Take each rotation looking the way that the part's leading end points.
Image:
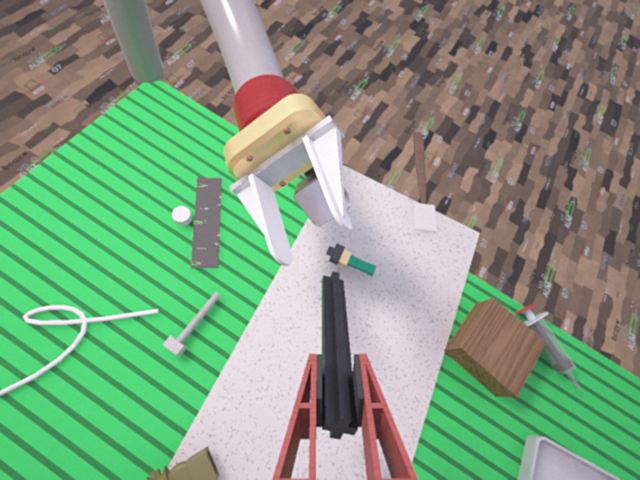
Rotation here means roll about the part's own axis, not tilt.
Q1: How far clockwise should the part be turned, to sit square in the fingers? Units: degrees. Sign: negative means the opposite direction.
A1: -17
